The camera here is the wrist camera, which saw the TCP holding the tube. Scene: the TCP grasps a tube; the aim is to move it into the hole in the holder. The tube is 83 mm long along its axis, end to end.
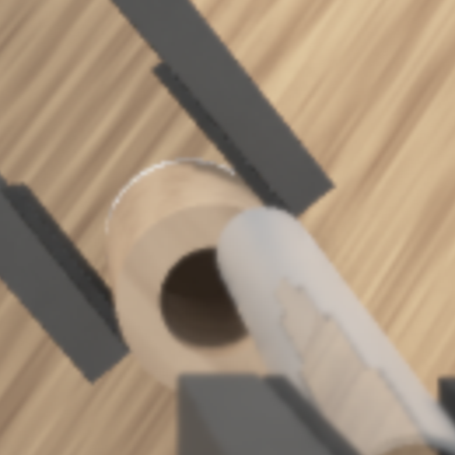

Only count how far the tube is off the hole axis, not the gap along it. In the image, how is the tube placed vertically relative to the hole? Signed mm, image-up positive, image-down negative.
+8.2 mm
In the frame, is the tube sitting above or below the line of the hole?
Above
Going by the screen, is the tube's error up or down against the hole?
The error is up on the screen.
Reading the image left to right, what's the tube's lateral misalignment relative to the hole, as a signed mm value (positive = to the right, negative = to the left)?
+4.3 mm
